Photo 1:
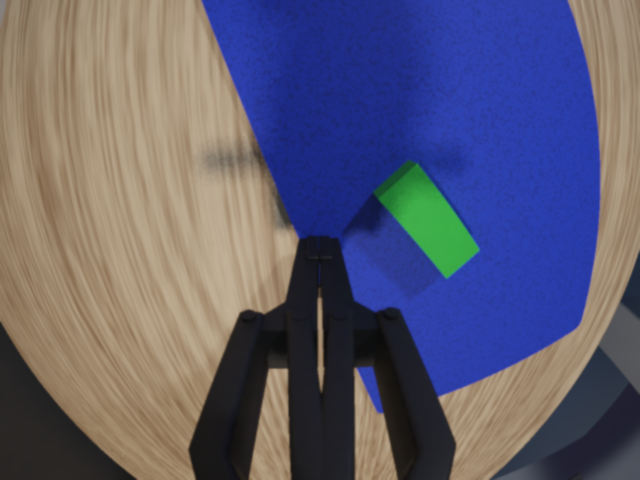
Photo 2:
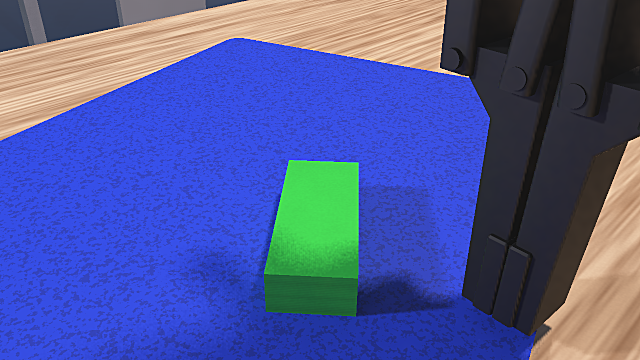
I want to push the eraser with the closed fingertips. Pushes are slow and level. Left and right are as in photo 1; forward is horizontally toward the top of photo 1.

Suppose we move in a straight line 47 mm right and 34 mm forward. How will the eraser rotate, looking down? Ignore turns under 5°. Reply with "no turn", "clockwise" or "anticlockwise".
clockwise

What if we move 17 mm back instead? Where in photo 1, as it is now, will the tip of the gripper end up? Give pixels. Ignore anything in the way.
[319, 285]

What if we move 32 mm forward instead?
[318, 188]
